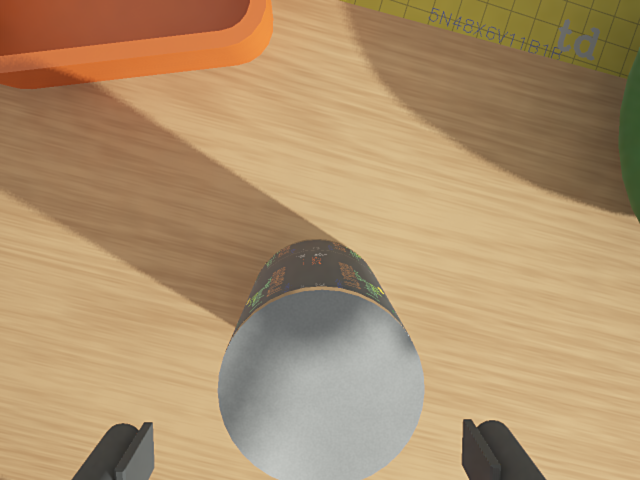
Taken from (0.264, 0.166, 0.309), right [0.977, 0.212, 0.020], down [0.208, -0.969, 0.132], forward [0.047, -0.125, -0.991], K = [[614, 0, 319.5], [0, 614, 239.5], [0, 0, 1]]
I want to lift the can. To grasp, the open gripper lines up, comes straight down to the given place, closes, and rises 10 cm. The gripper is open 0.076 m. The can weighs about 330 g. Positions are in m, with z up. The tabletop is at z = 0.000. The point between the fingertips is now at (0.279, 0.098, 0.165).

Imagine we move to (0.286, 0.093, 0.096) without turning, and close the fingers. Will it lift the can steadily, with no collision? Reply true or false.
true
